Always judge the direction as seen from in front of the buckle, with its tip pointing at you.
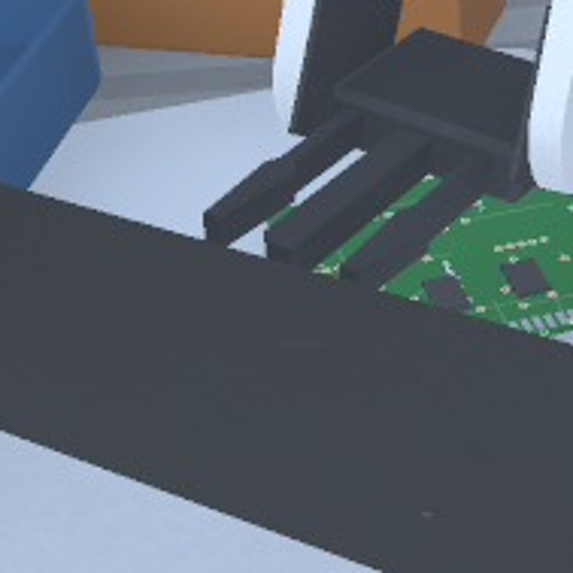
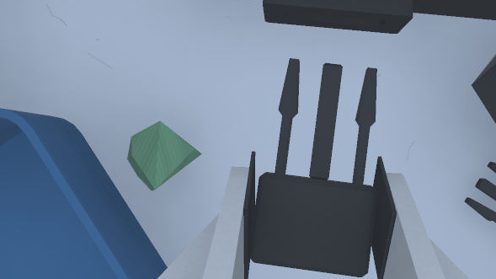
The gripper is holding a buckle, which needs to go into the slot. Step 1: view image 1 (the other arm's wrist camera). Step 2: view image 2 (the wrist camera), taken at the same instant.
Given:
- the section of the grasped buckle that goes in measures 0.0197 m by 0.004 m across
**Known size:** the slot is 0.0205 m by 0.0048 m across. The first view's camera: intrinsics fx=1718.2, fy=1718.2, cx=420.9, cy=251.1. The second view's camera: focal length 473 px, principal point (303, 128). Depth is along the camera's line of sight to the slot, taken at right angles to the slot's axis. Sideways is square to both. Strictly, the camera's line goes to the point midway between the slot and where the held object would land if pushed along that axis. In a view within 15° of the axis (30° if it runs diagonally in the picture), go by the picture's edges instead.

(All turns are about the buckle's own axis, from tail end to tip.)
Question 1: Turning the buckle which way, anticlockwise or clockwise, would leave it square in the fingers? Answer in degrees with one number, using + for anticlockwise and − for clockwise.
+5
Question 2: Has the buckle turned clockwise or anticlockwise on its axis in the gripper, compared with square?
Clockwise
